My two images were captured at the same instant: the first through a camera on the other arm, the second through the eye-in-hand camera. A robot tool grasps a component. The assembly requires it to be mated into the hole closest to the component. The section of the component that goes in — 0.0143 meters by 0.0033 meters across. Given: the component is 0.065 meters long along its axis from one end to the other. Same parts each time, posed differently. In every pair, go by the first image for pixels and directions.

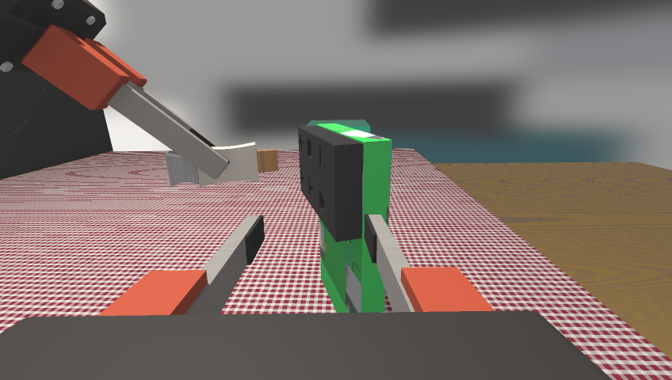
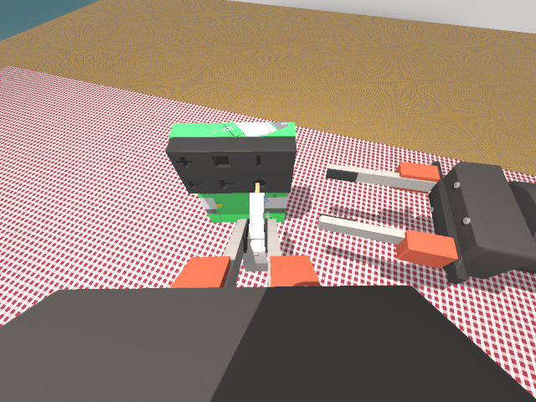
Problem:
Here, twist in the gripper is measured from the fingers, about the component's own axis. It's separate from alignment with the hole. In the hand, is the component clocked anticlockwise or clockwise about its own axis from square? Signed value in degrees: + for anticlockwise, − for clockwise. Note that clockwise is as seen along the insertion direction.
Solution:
0
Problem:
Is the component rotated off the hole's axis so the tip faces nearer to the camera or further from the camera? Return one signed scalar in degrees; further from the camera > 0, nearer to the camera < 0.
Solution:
0
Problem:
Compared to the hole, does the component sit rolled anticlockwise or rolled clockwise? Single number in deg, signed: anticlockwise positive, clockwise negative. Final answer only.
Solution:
0
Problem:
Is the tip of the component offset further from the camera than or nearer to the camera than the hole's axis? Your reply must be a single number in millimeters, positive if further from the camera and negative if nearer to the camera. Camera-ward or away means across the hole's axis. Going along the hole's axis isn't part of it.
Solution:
0
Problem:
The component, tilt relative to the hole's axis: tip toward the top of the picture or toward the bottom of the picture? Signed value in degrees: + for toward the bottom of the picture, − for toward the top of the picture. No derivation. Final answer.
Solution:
0

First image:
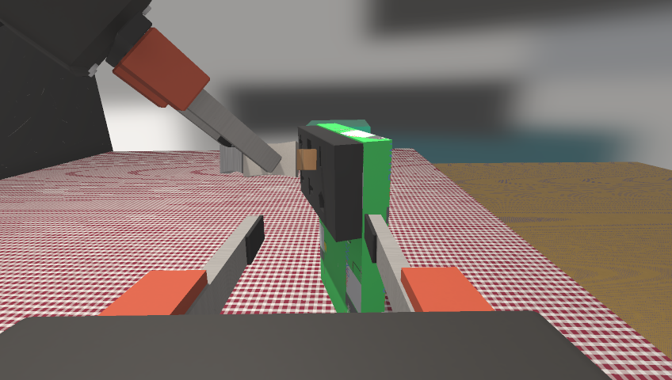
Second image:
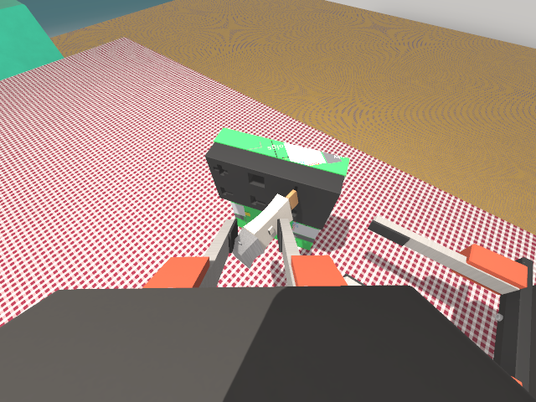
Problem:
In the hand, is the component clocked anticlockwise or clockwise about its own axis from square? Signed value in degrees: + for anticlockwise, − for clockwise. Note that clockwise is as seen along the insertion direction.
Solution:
17
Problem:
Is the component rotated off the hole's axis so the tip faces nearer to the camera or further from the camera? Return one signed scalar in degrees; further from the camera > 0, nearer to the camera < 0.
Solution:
-21
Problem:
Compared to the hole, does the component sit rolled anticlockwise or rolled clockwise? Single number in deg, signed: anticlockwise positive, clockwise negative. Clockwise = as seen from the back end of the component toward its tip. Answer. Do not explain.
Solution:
17
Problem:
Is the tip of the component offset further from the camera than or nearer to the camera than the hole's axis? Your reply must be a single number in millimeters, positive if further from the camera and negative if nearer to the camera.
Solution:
-2
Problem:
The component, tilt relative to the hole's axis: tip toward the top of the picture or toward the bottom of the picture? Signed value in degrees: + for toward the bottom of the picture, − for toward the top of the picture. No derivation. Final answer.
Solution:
4

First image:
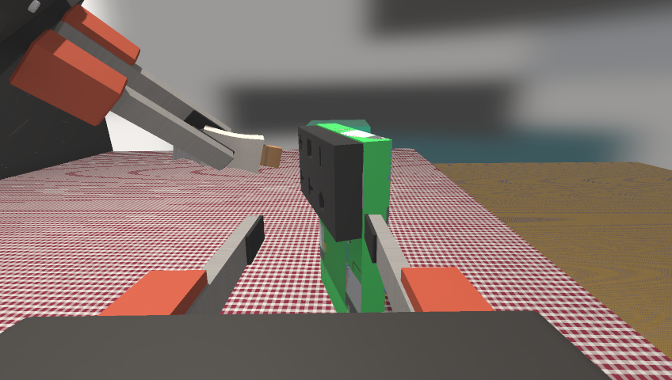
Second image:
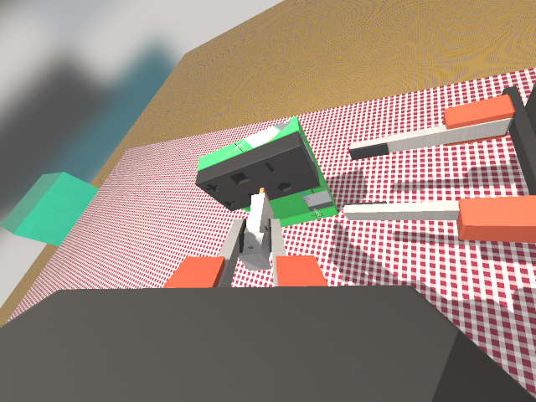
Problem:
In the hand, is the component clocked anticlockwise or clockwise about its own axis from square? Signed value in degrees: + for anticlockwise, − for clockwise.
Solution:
18
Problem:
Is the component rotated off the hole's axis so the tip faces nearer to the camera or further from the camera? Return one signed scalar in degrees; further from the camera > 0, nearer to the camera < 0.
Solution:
3
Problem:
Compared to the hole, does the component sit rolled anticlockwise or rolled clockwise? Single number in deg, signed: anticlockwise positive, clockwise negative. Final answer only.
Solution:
-8
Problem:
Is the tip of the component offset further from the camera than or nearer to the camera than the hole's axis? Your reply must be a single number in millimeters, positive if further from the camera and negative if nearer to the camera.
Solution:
6
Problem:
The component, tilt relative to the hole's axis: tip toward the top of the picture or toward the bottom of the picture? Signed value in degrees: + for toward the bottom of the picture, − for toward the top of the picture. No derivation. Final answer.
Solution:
13
